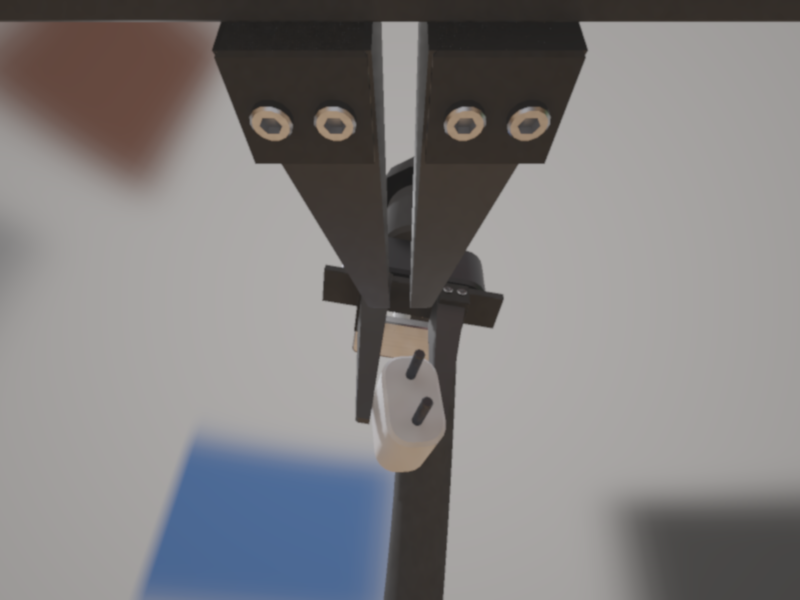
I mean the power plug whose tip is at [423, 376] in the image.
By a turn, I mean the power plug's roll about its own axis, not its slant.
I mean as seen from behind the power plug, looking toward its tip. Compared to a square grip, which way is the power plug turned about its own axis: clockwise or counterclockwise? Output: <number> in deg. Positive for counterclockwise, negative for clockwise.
-13
